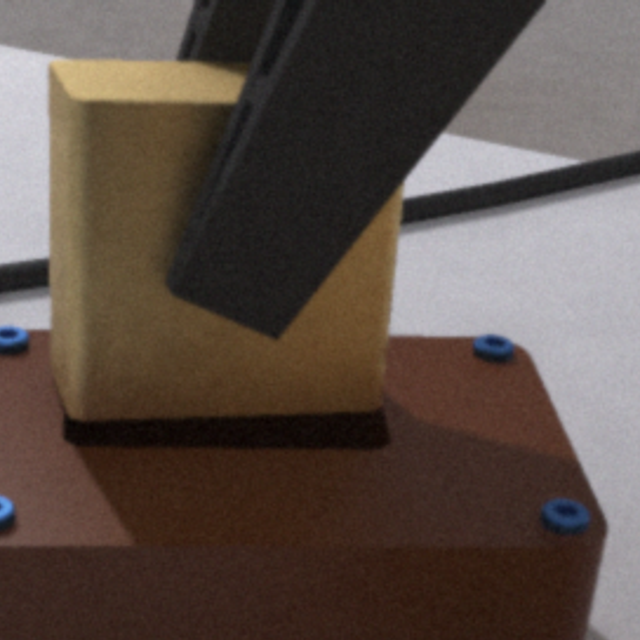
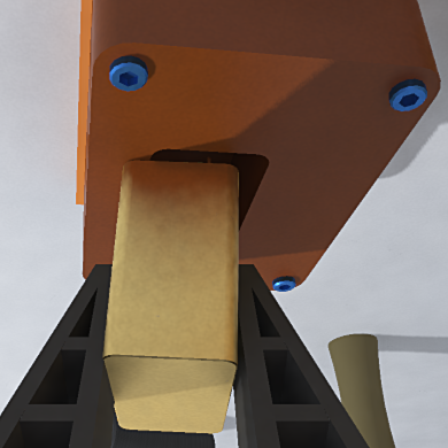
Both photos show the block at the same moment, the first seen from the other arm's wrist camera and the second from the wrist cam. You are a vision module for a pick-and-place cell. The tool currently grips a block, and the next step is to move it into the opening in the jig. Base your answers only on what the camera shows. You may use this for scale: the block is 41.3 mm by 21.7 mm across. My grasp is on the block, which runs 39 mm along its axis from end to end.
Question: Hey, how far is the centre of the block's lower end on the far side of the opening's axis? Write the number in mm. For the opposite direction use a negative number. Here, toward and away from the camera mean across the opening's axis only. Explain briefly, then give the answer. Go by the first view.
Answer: The first view: leading end at [214, 385], opening at [224, 406]
The second view: leading end at [179, 224], opening at [193, 214]
Let g be the gap along the axis, d the offset away from the first view's camera, and s the offset to the right in the first view
s ≈ -1.5 mm
In the first view it looks 2.7 mm out along the axis: 0.89 g + 0.46 d = 2.7
In the second view it looks -3.0 mm across the axis (right is positive): -0.96 d + 0.28 s = -3.0
Solving: g = 1.6 mm, d = 2.7 mm
So: 2.7
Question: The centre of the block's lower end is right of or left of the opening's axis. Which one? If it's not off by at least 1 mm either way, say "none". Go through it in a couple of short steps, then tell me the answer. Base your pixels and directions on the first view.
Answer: Leading end at [214, 385], opening at [224, 406]
Gap along the axis ≈ 1.6 mm
Pushed straight in, it lands at [213, 396]
Its miss has a component of 11.4 px left
Scale that way ≈ 7.54 px/mm
Offset = 11.4 / 7.54 = 1.5 mm
So: left
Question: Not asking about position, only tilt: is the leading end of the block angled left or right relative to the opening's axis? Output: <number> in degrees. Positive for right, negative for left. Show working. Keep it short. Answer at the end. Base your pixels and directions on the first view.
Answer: Leading end at [214, 385]
30 mm back along its center line: [225, 156]
If it were straight, that would be at [222, 163]
The difference has a component of 2.2 px right
At about 8.16 px/mm, that's 2.2 / 8.16 = 0.3 mm
Its rear end leans asin(0.3 / 30) = 1° that way, so its leading end points left
So: -1
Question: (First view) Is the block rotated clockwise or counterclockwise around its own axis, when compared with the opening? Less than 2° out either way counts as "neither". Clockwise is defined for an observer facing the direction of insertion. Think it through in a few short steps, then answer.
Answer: Across its leading end, its midline runs from [58, 389] to [363, 381]
Matched to the opening, that would run from [57, 381] to [367, 390]
So it's rolled about 9° counterclockwise
So: counterclockwise
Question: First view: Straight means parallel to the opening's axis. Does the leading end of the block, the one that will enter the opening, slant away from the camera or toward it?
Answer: toward
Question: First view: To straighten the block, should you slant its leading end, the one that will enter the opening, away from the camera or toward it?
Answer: away
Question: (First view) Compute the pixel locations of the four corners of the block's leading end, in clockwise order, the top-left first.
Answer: [48, 359], [341, 353], [386, 412], [69, 422]
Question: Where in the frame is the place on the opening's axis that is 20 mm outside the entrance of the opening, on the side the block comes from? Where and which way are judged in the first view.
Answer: [230, 263]
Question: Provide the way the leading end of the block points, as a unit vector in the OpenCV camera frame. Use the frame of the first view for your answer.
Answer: [-0.07, 0.85, 0.52]
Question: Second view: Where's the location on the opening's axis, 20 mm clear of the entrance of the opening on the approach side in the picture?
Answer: [199, 300]
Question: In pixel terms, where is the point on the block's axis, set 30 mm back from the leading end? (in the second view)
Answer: [172, 355]
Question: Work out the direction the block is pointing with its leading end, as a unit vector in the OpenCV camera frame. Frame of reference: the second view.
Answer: [0.05, -0.89, 0.46]
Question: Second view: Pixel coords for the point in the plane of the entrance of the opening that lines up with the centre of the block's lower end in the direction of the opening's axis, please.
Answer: [179, 217]
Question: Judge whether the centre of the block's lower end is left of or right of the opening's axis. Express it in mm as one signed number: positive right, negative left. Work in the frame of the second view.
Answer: -3.0
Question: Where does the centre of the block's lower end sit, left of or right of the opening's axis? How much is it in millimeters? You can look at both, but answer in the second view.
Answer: left, 3.0 mm
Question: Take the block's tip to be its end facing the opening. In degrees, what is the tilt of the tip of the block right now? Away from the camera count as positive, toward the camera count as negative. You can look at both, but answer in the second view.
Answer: +2°
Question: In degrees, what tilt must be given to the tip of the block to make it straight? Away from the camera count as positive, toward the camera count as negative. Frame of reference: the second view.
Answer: -2°
